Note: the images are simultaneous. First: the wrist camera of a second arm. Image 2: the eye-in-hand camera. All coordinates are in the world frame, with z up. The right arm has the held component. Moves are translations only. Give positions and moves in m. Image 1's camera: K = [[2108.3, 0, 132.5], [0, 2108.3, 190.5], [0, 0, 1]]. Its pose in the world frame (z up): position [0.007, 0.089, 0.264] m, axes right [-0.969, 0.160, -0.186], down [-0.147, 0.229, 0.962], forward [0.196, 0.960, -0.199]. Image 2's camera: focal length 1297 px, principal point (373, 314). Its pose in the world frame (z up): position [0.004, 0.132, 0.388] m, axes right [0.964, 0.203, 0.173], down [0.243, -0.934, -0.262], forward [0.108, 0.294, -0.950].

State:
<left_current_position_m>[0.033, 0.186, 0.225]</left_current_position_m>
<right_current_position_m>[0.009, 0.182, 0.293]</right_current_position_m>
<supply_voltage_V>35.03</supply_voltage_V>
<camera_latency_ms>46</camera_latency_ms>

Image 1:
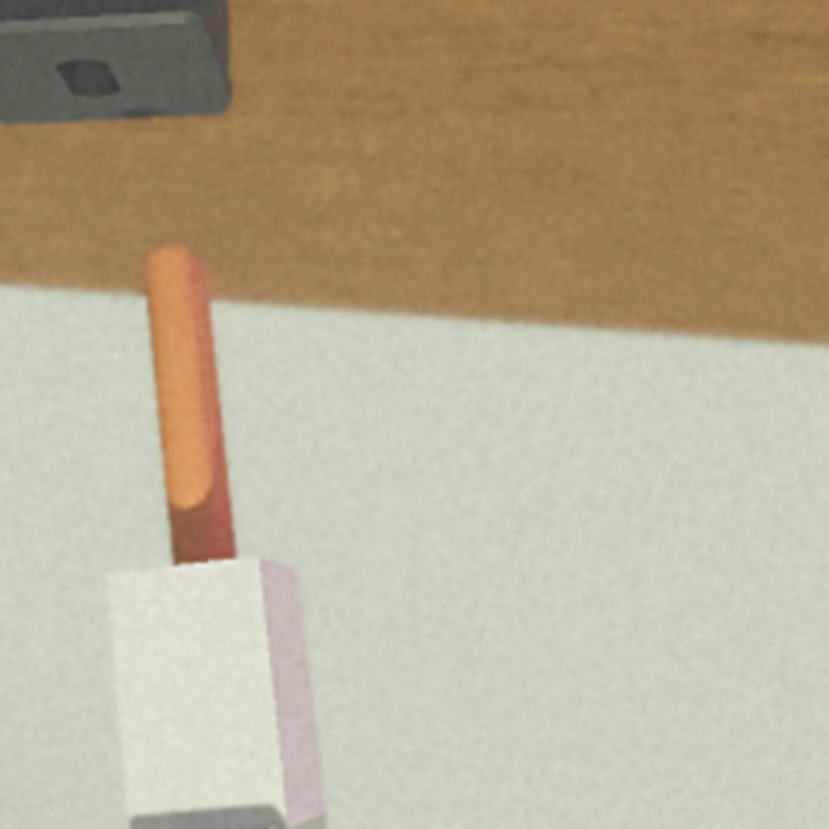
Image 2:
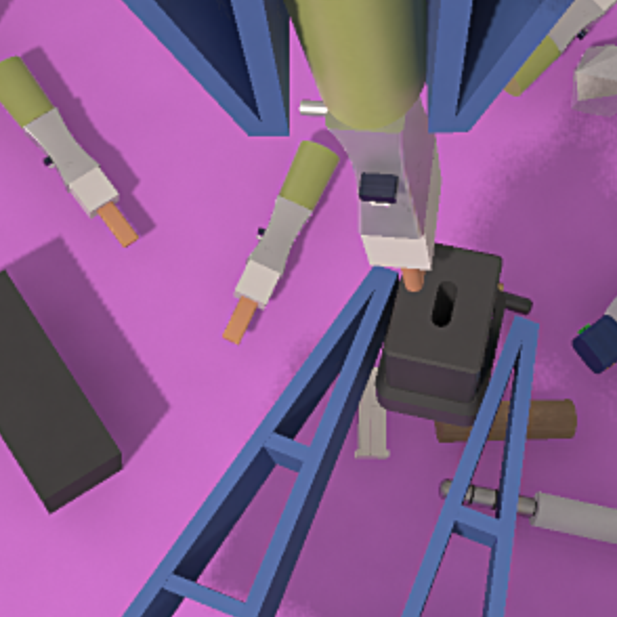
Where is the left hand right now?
[0.033, 0.186, 0.225]
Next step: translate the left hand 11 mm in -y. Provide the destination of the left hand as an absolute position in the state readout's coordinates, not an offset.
[0.033, 0.175, 0.225]
